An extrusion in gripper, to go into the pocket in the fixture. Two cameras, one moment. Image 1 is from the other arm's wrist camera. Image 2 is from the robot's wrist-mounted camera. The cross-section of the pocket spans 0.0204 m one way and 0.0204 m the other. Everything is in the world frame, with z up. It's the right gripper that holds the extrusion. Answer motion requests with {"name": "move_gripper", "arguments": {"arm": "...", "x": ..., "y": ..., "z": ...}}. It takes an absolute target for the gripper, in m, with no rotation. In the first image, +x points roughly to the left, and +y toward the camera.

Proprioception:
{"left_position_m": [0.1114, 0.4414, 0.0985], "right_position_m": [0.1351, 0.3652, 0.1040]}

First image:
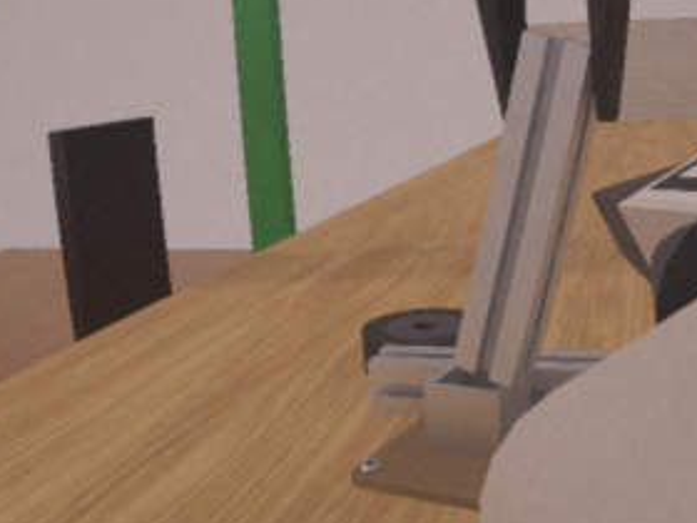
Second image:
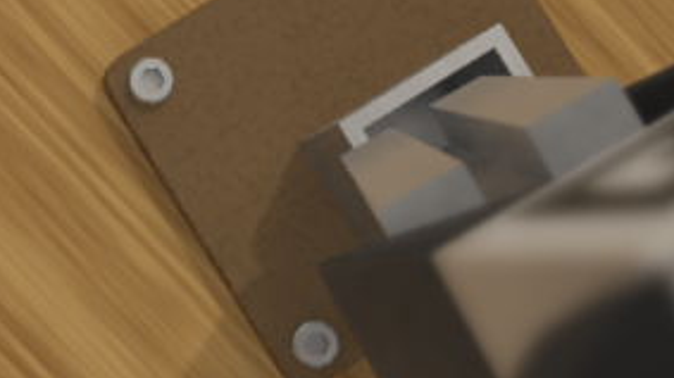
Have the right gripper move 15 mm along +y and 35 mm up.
{"name": "move_gripper", "arguments": {"arm": "right", "x": 0.1351, "y": 0.3802, "z": 0.1390}}
